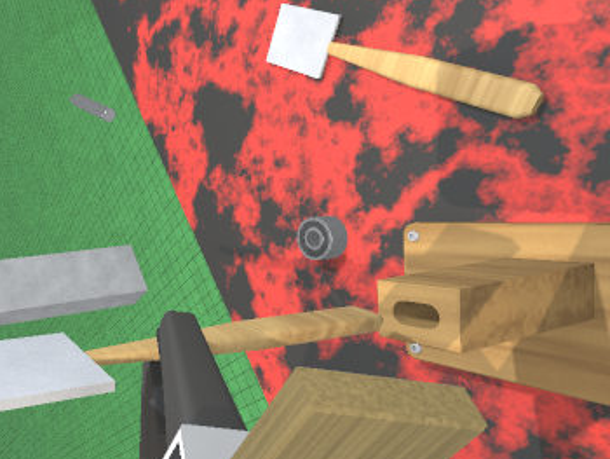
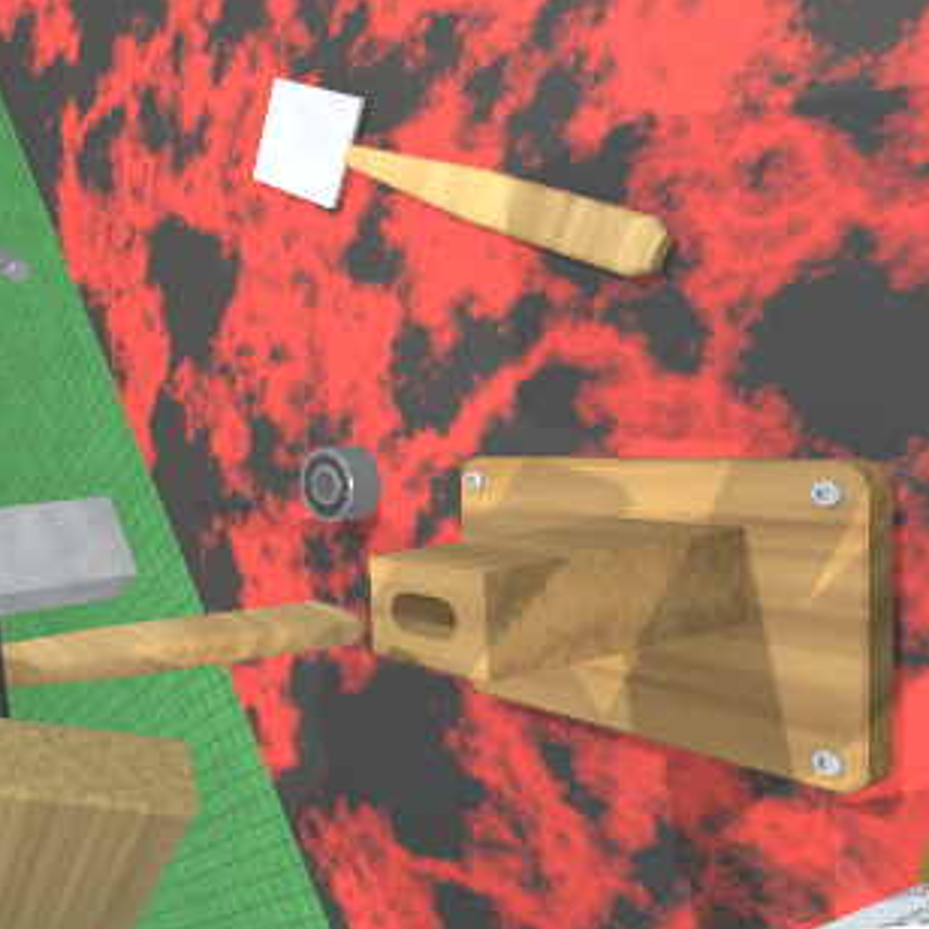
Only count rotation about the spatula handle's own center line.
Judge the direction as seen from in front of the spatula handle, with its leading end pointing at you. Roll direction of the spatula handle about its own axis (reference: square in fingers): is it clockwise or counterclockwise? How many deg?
Clockwise, 29°

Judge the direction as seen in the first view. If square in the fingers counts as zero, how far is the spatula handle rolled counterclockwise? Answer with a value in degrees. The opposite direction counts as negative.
29

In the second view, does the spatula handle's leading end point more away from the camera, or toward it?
Away
